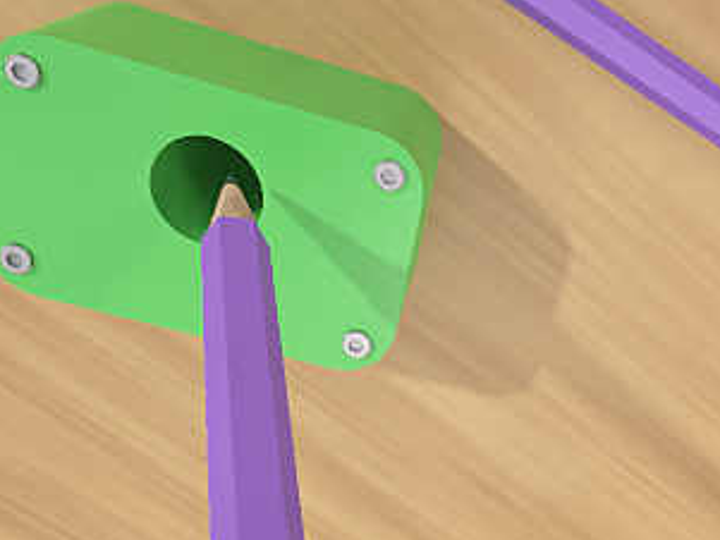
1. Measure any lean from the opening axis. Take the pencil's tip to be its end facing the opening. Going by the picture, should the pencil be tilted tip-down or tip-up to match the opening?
tip-down
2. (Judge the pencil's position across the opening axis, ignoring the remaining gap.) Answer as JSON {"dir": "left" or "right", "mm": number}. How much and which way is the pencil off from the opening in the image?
{"dir": "right", "mm": 6}
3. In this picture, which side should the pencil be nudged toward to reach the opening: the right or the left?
It should be nudged toward the left.
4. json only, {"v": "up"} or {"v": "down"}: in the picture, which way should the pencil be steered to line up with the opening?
{"v": "down"}
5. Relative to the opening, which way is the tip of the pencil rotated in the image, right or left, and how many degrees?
Left, 12 degrees
